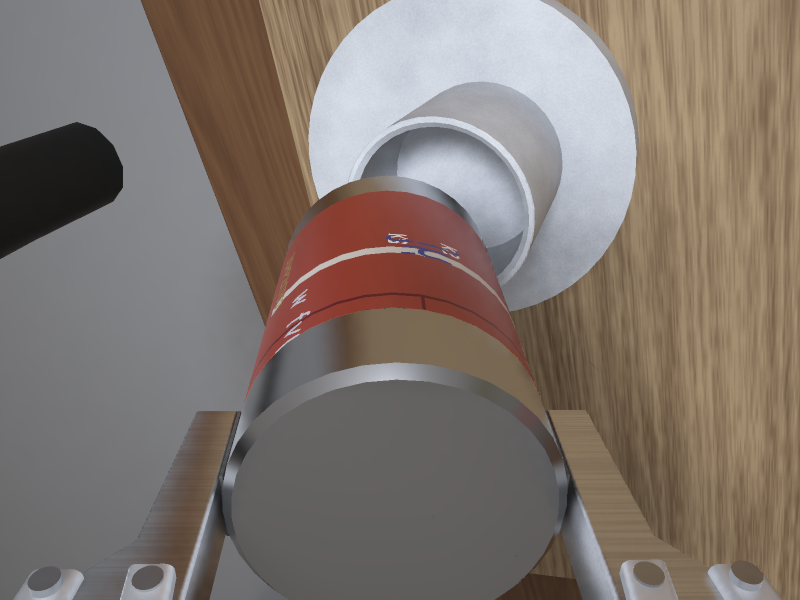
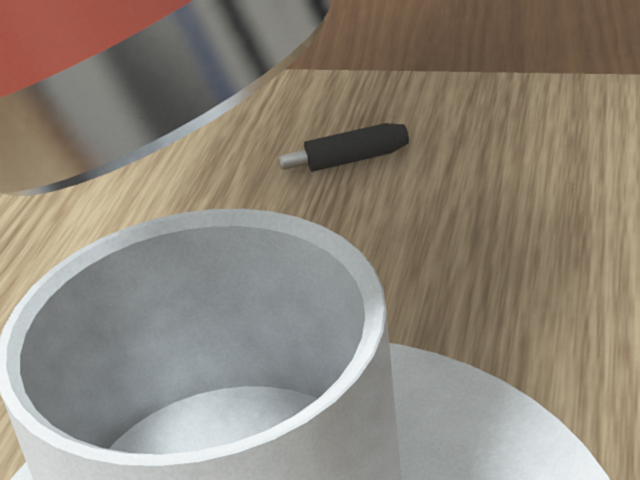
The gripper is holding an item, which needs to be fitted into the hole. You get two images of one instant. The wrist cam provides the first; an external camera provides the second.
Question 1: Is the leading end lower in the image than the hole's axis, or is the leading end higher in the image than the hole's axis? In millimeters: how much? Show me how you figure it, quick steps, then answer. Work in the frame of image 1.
Leading end at (386, 271), hole at (435, 216)
Gap along the axis ≈ 46.3 mm
Pushed straight in, it lands at (430, 221)
Its miss has a component of 5.8 px toward the bottom of the picture
Scale that way ≈ 2.54 px/mm
Offset = 5.8 / 2.54 = 2.3 mm
Answer: Lower, 2.3 mm
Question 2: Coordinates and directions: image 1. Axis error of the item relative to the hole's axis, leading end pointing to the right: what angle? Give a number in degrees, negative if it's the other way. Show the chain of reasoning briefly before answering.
Leading end at (386, 271)
50 mm back along its center line: (389, 354)
If it were straight, that would be at (318, 348)
The difference has a component of 67.1 px to the right
At about 3.69 px/mm, that's 67.1 / 3.69 = 18.2 mm
Its back end leans asin(18.2 / 50) = 21° that way, so its leading end points to the left
Answer: -21
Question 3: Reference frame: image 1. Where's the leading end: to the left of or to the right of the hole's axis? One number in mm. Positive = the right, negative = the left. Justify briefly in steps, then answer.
Leading end at (386, 271), hole at (435, 216)
Gap along the axis ≈ 46.3 mm
Pushed straight in, it lands at (430, 221)
Its miss has a component of 5.5 px to the left
Scale that way ≈ 2.6 px/mm
Offset = 5.5 / 2.6 = 2.1 mm
Answer: -2.1
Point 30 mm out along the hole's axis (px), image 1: (409, 246)
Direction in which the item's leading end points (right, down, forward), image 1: [-0.02, -0.46, 0.89]
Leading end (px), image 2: (160, 93)
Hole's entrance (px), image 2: (190, 317)
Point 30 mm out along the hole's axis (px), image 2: (160, 183)
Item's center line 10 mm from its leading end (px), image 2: (129, 39)
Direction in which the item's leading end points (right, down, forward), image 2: [0.43, 0.81, 0.40]
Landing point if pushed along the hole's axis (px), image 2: (206, 312)
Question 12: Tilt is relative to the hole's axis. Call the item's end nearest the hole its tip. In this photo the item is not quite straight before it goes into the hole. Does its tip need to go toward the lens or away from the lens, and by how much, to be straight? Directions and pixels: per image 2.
Away from the lens, 13°
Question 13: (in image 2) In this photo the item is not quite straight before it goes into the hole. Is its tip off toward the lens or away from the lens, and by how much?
Toward the lens, 13°
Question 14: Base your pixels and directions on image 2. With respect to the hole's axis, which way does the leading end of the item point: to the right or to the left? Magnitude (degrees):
Right, 17°
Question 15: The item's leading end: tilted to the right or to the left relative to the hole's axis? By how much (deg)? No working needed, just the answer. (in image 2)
Right, 17°
